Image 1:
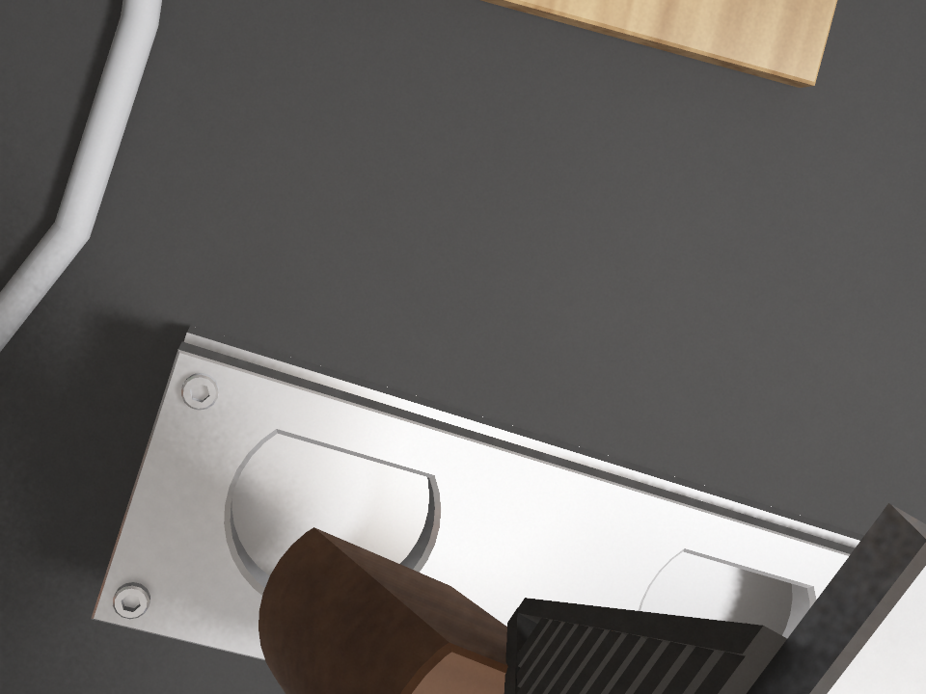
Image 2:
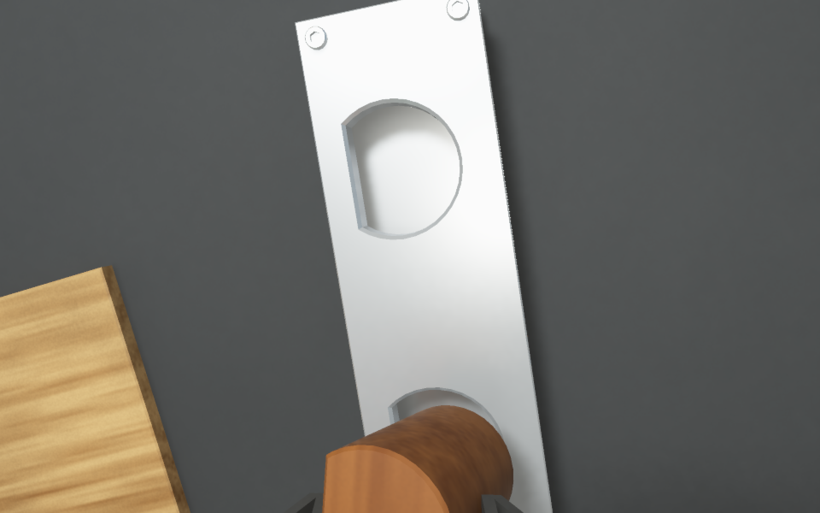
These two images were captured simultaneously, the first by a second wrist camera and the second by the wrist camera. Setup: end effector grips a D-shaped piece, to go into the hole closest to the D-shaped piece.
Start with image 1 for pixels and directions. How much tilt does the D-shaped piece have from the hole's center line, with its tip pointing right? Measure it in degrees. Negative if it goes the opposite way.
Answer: -15.0
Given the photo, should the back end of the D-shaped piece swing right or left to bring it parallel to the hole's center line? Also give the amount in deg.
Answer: left, 15.0°
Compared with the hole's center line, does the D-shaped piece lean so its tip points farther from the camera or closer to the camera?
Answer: farther
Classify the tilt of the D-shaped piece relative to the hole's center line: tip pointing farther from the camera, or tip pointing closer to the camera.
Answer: farther
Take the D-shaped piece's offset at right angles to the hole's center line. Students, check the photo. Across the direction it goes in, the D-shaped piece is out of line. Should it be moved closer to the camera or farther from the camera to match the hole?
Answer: Closer
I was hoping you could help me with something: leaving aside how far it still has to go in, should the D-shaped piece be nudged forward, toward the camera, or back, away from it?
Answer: forward
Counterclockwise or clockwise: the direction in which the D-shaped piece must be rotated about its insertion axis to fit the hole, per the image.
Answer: counterclockwise
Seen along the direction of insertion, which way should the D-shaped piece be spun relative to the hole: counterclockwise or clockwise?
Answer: It should be spun counterclockwise.
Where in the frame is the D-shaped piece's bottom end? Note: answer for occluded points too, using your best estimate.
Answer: [357, 609]
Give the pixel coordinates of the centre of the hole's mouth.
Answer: [334, 516]
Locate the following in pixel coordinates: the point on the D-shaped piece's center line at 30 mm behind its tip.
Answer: [433, 683]
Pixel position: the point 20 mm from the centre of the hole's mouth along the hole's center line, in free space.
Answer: [342, 560]
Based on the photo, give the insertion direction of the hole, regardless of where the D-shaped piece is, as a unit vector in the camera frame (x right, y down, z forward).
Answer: [-0.18, -0.18, 0.97]
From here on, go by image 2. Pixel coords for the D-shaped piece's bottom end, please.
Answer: [450, 470]
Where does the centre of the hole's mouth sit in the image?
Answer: [437, 452]
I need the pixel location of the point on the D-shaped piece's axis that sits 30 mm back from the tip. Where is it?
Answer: [408, 504]
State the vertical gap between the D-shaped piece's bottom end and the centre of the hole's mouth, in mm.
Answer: 22 mm
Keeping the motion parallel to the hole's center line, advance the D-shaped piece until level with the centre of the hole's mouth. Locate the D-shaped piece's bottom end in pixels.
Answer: [457, 435]
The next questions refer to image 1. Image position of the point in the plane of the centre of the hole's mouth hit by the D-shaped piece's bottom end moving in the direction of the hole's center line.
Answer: [347, 554]
